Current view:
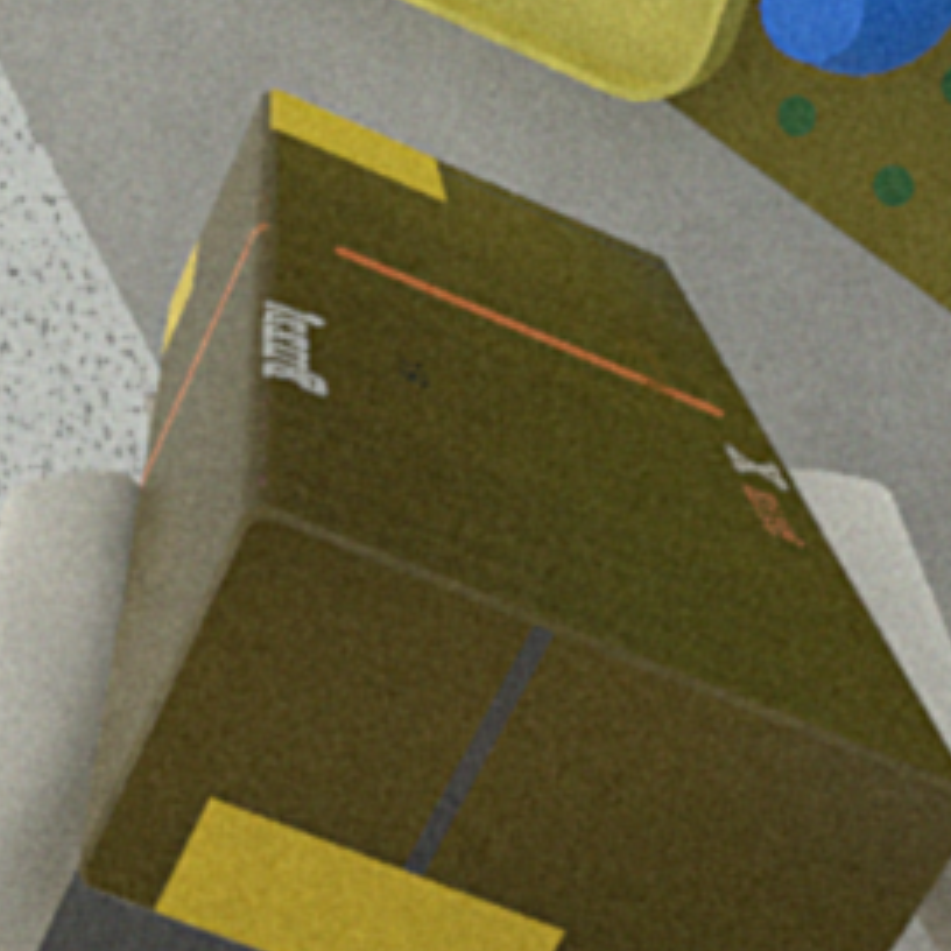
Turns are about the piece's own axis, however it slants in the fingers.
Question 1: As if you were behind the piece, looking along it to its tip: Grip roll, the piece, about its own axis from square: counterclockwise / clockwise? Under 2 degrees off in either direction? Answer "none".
clockwise
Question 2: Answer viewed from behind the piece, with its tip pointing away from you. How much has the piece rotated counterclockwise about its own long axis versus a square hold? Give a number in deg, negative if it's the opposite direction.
-24
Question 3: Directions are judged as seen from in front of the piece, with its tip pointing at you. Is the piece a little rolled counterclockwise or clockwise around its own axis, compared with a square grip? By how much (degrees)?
24 degrees counterclockwise
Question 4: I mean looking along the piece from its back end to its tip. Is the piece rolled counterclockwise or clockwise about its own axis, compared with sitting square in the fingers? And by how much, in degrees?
24 degrees clockwise
